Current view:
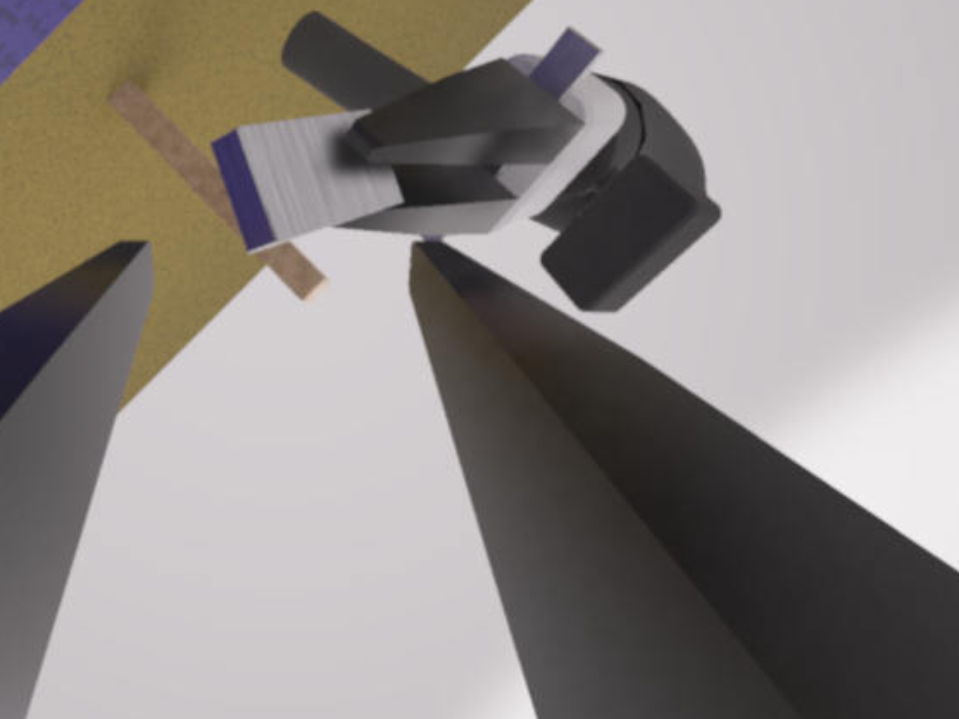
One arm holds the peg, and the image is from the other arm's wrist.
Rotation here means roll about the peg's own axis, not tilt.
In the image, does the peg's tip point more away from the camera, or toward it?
toward
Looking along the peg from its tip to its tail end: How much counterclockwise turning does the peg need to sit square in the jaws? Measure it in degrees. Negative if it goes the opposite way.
+30
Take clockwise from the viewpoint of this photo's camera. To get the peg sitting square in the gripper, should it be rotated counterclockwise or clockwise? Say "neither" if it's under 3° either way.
counterclockwise
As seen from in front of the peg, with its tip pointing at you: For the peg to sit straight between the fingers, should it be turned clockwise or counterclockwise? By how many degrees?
counterclockwise, 30°
